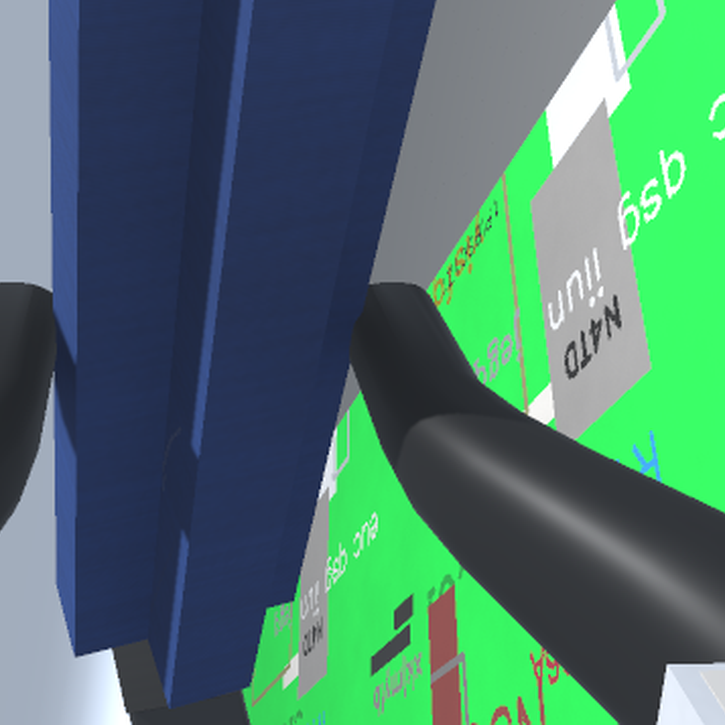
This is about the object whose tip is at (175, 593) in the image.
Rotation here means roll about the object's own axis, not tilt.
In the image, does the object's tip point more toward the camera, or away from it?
away
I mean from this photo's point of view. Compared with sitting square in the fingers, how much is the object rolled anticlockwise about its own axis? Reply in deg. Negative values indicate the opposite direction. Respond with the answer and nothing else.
16
